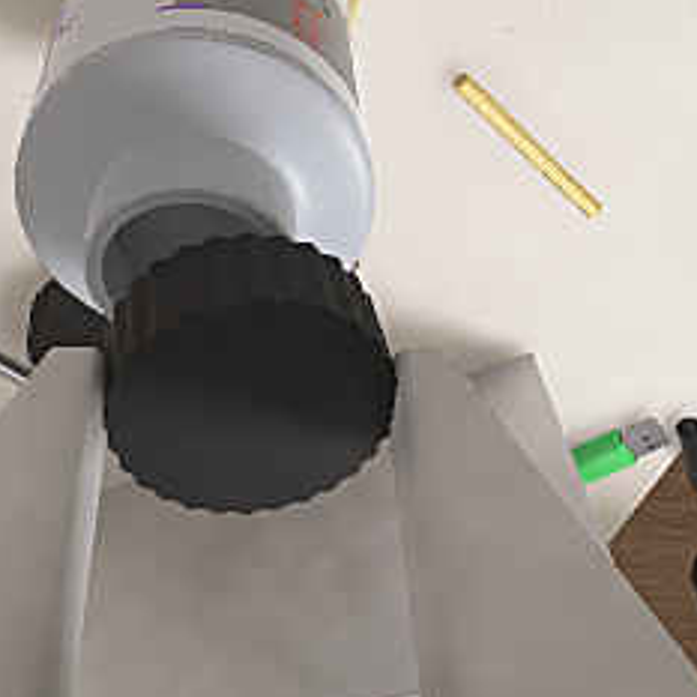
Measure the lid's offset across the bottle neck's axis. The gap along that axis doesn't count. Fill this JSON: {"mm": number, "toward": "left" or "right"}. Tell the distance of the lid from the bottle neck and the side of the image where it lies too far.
{"mm": 7.2, "toward": "right"}
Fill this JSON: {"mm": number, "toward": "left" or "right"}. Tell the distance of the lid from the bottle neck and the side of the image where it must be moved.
{"mm": 7.2, "toward": "left"}
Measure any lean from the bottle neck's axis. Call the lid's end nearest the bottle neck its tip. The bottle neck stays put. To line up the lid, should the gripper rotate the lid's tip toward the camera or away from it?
Rotate the tip 5° toward the camera.
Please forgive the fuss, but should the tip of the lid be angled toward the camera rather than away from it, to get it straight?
Yes
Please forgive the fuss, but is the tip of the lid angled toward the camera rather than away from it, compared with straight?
No
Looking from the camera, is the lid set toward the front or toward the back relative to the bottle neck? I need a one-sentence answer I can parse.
It is set toward the back.
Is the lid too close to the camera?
No.
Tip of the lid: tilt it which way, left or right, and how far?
6° to the right
